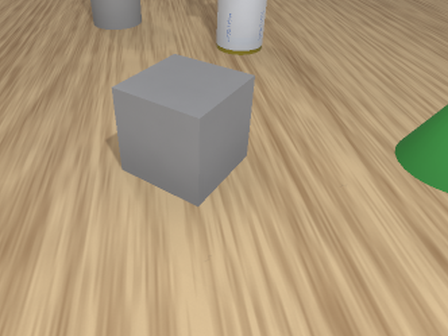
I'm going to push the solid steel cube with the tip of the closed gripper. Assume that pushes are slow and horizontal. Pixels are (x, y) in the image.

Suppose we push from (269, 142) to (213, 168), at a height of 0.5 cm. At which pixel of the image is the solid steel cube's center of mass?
(185, 124)

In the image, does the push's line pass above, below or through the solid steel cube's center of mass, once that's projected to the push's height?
Below it

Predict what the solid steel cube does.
It slides, and turns clockwise by about 30° (seen from above).
